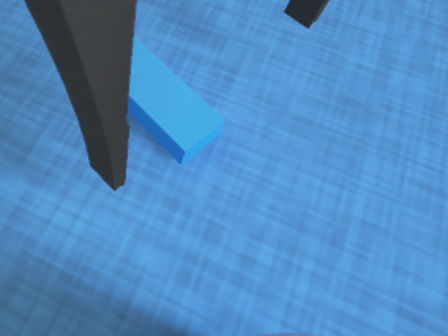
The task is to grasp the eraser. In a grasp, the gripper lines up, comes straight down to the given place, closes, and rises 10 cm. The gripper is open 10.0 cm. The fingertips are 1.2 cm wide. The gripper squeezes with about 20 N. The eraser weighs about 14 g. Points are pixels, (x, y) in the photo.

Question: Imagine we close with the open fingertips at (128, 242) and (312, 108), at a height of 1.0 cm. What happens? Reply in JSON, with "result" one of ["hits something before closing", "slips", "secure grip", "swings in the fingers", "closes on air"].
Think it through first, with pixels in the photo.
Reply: Way in: clear.
Between the pads: nothing. They close 0.9 cm to the side of it.
Answer: {"result": "closes on air"}
